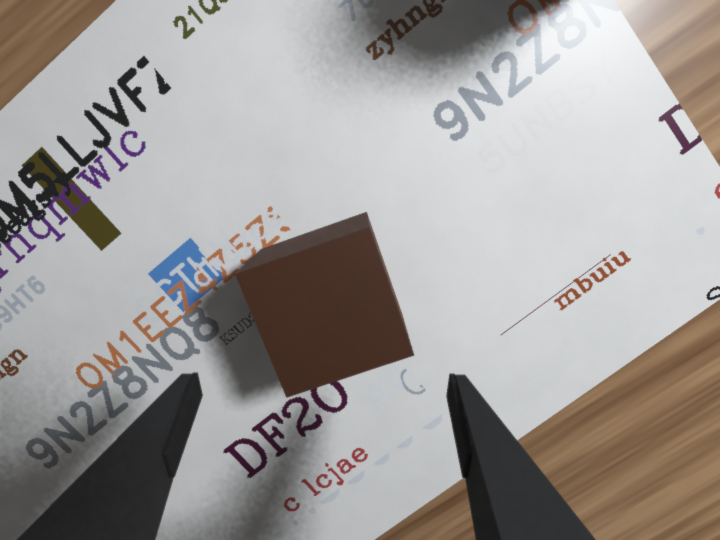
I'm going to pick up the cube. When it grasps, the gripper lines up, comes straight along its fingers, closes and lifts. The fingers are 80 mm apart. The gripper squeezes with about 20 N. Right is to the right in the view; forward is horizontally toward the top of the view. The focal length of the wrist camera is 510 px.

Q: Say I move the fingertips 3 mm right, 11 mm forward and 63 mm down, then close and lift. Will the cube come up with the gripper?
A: Yes.
